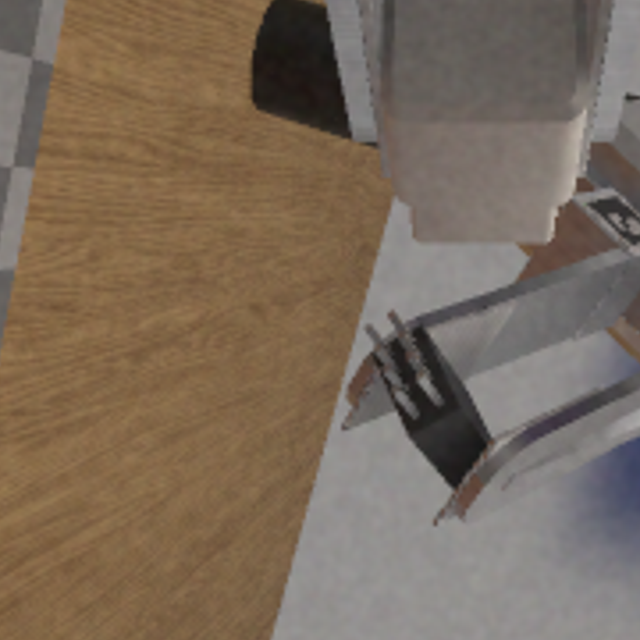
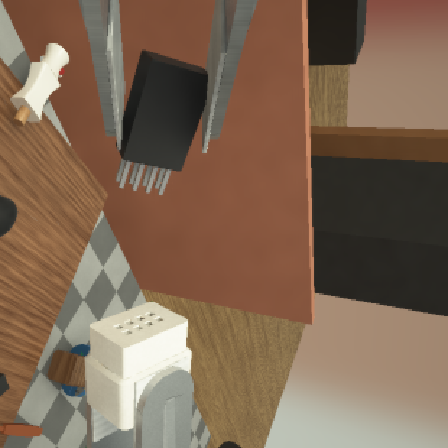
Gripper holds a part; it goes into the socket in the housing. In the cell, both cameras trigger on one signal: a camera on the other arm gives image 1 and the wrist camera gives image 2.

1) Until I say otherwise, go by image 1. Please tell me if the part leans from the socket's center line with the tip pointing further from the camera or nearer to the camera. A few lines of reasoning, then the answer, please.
Tip at [393, 351]
20 mm back along its center line: [445, 419]
If it were straight, that would be at [402, 408]
The difference has a component of 16.6 px nearer to the camera
At about 6.54 px/mm, that's 16.6 / 6.54 = 2.5 mm
Its rear end leans asin(2.5 / 20) = 7° that way, so its tip points further from the camera
Answer: further

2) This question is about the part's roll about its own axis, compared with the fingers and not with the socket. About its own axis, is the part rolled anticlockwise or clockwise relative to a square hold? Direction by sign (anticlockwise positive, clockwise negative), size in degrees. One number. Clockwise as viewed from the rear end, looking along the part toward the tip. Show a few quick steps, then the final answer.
Across its tip, its midline runs from [378, 360] to [409, 342]
Square in the fingers, that would run from [380, 363] to [406, 339]
So it's rolled about 18° anticlockwise
Answer: 18

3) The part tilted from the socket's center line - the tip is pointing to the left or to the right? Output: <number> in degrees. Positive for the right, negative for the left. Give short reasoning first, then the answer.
Tip at [393, 351]
20 mm back along its center line: [445, 419]
If it were straight, that would be at [402, 408]
The difference has a component of 42.1 px to the right
At about 6.97 px/mm, that's 42.1 / 6.97 = 6.0 mm
Its rear end leans asin(6.0 / 20) = 17° that way, so its tip points to the left
Answer: -17

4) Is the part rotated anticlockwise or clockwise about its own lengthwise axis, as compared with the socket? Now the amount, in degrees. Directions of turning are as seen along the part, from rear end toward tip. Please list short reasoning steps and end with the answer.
Across its tip, its midline runs from [378, 360] to [409, 342]
Matched to the socket, that would run from [377, 354] to [410, 348]
So it's rolled about 24° clockwise
Answer: clockwise, 24°

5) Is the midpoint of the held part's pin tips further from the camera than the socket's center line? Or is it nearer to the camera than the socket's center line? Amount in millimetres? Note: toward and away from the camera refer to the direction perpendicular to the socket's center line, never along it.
nearer, 8.2 mm

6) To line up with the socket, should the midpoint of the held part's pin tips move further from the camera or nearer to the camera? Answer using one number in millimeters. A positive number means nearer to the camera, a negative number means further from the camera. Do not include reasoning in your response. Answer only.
-8.2
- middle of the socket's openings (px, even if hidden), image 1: [482, 151]
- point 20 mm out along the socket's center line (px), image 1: [481, 246]
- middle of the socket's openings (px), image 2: [139, 322]
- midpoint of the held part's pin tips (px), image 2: [138, 187]
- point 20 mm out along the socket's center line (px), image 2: [140, 247]
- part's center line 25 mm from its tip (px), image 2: [172, 84]
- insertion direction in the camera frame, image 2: [-0.02, 0.89, 0.45]
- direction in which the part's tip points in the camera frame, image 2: [-0.31, 0.76, 0.57]
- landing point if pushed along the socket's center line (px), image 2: [137, 297]
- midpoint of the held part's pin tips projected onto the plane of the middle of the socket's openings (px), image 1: [373, 228]

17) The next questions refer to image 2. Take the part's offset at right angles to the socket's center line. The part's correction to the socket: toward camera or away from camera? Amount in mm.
Toward camera, 14.4 mm.

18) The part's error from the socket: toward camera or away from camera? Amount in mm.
Away from camera, 14.4 mm.
